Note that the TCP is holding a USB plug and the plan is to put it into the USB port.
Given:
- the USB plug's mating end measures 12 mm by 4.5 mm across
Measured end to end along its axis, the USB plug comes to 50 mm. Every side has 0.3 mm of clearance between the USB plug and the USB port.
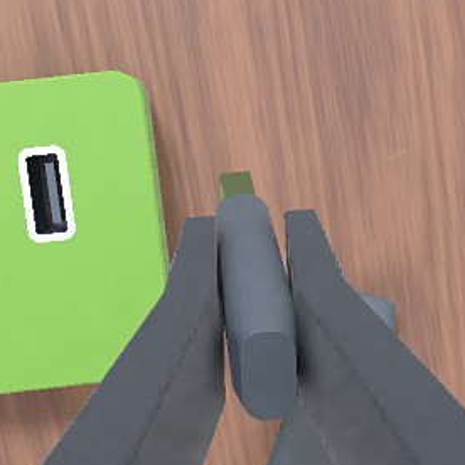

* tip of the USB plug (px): [237, 209]
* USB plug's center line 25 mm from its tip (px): [250, 279]
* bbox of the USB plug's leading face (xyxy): [219, 170, 254, 247]
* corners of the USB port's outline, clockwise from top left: [24, 156], [57, 152], [68, 231], [36, 235]
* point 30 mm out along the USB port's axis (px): [10, 211]
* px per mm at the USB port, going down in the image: 6.3
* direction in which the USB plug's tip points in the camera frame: [-0.09, -0.41, 0.91]
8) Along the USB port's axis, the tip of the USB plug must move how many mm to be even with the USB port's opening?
Hard to tell when looking along the axis: roughly 4 to 22 mm. A look from the side would settle it.
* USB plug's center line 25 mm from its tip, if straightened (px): [239, 227]
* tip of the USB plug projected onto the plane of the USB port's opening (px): [236, 203]
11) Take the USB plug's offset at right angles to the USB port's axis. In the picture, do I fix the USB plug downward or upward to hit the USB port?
Fix it upward in the picture.
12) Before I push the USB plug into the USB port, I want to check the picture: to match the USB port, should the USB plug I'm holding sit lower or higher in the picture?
higher
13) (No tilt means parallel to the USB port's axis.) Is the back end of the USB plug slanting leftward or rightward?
It slants rightward.
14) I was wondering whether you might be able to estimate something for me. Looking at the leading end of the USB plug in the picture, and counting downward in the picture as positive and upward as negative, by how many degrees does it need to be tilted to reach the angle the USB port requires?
+16°
